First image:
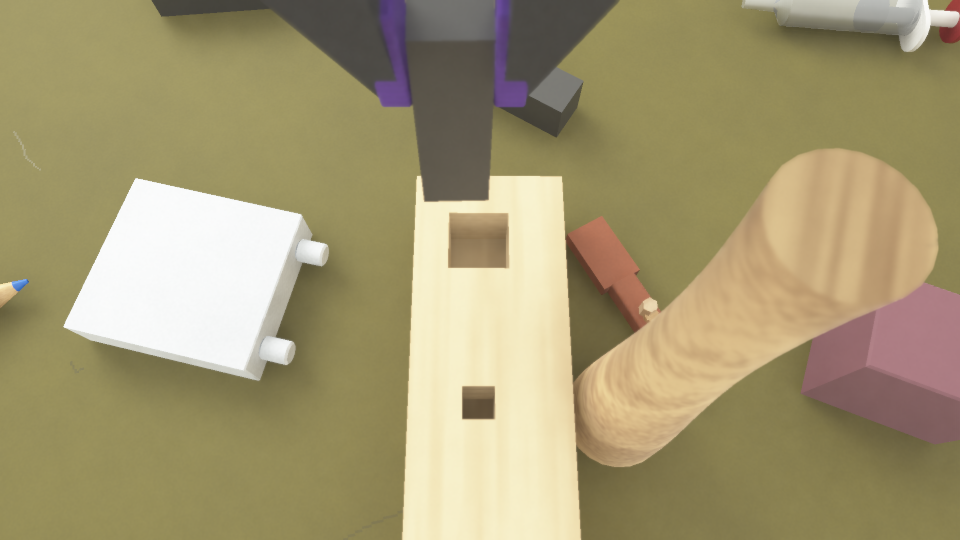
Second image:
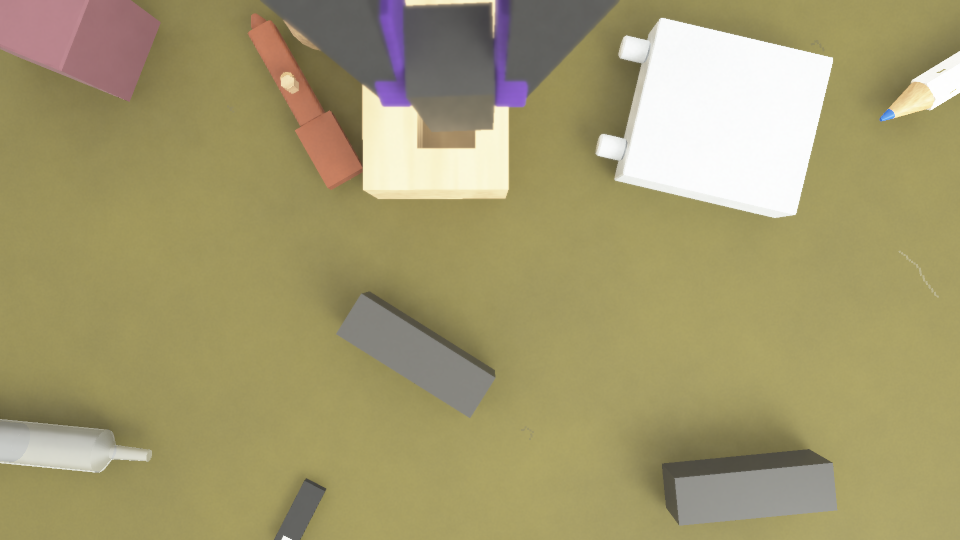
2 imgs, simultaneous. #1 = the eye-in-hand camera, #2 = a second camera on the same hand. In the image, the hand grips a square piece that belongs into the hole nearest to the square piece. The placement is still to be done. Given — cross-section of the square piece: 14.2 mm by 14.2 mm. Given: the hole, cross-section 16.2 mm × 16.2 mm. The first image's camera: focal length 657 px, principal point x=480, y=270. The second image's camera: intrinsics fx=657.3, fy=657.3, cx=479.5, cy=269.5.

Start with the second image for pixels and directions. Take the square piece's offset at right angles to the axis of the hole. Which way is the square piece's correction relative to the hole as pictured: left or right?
Left
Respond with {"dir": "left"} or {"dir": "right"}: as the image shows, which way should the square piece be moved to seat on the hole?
{"dir": "left"}
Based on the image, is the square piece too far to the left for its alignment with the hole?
No
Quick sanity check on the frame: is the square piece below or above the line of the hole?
Below
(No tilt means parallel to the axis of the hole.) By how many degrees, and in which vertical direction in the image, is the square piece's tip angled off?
4.6° up
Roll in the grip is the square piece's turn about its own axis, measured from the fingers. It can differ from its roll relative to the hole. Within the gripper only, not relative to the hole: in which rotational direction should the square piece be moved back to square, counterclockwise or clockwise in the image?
Clockwise
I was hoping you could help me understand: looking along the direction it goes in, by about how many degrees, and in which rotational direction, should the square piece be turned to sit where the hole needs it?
1.9° clockwise
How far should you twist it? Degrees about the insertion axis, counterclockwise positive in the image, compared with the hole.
-1.9
